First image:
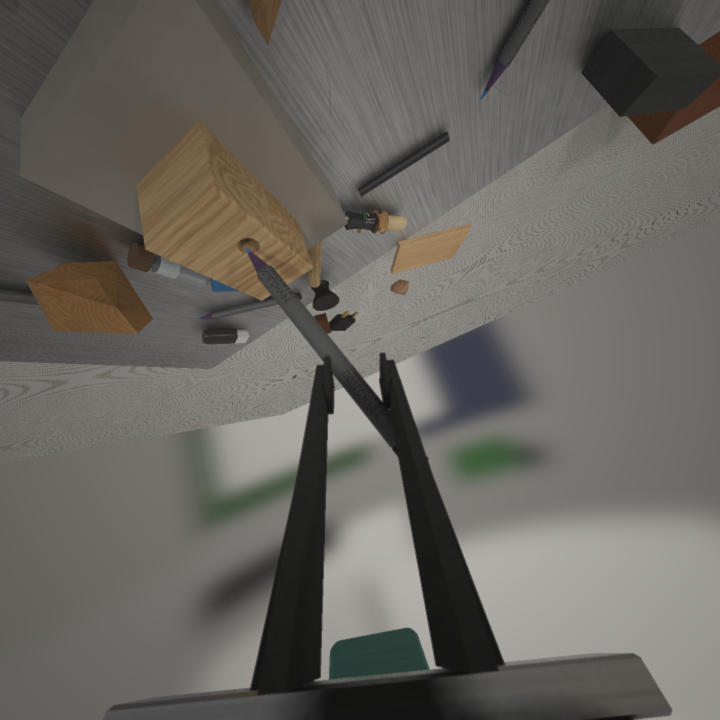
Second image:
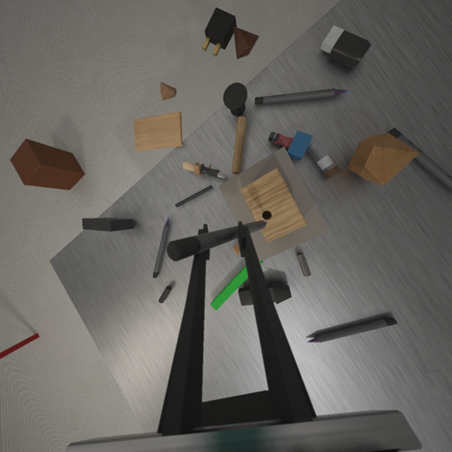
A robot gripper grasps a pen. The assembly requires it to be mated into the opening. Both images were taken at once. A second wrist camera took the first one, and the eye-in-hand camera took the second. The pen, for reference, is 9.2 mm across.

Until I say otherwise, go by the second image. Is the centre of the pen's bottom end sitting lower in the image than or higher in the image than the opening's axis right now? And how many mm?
Lower, 8.4 mm
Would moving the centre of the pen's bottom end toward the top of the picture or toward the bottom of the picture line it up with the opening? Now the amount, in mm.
Up, 8.4 mm
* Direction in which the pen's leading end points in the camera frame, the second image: [0.54, -0.11, 0.84]
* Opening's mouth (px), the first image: (248, 246)
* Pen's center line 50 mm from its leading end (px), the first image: (302, 318)
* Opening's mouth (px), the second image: (266, 215)
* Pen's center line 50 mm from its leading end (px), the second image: (249, 228)
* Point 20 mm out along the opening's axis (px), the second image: (267, 215)
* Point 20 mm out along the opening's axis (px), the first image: (257, 276)
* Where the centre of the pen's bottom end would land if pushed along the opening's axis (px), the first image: (242, 234)
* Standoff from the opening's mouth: 8.6 mm
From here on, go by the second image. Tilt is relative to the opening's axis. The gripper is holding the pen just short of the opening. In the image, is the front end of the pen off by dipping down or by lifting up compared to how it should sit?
up
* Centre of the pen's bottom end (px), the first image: (245, 247)
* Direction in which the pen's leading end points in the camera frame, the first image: [-0.62, -0.75, 0.22]
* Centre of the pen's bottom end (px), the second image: (267, 222)
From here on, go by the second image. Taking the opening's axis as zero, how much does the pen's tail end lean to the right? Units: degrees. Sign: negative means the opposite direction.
-19
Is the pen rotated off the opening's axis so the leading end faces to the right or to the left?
Right
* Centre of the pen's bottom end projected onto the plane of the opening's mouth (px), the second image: (267, 222)
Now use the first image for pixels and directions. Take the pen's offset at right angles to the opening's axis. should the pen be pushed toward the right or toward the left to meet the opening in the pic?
toward the right
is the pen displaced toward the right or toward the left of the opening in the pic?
toward the left
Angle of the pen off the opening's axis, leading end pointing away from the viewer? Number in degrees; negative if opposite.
6
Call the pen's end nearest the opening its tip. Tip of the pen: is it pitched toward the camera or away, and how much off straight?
Away, 6°
